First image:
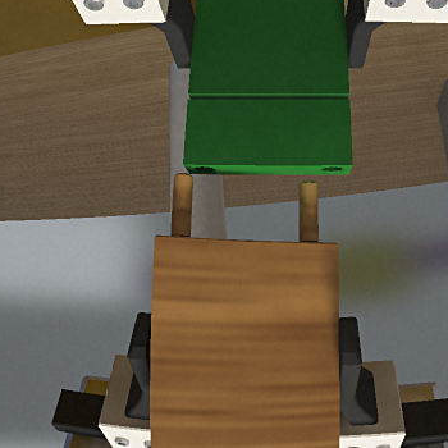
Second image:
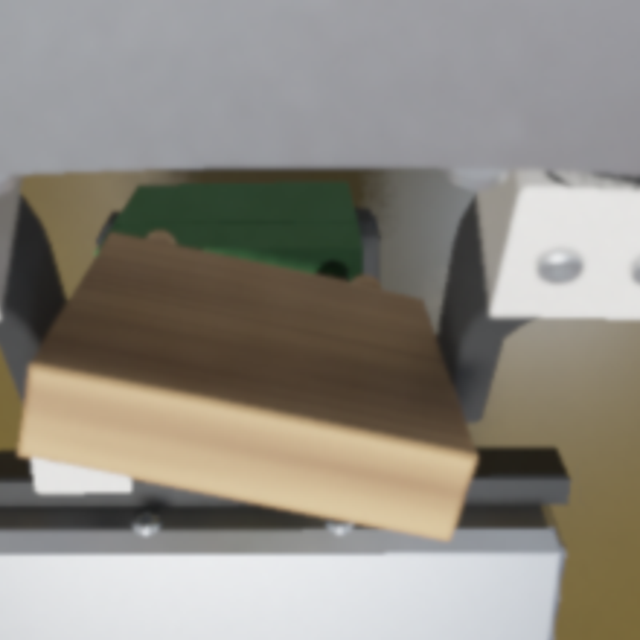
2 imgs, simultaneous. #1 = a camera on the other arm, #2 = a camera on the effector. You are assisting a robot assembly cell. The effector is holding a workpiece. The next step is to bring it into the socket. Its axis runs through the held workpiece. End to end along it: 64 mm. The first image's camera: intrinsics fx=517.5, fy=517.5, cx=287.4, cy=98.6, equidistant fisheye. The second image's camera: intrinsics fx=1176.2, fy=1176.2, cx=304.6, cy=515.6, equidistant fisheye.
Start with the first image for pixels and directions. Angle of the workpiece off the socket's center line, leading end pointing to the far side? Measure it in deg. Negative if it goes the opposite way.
0

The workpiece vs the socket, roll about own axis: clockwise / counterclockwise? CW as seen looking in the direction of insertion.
Clockwise

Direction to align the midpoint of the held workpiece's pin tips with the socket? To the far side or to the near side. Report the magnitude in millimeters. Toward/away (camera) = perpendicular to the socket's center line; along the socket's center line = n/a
2.3 mm to the near side

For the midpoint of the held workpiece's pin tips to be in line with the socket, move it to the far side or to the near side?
Near side

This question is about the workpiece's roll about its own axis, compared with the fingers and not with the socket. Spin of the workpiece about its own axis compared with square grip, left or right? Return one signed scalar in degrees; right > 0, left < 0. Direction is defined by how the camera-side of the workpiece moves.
13
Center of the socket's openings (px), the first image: [268, 170]
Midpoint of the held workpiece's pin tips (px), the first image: [247, 178]
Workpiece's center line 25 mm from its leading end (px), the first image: [245, 287]
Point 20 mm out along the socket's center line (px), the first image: [267, 257]
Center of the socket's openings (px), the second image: [228, 278]
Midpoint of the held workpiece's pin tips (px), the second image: [263, 266]
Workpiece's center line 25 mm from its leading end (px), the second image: [258, 321]
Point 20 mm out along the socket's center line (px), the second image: [220, 321]
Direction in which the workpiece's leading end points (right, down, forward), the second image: [-0.01, -0.46, 0.89]
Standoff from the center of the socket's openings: 1.5 mm
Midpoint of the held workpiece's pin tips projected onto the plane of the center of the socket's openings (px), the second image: [263, 263]
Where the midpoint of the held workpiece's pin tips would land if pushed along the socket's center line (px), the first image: [247, 172]
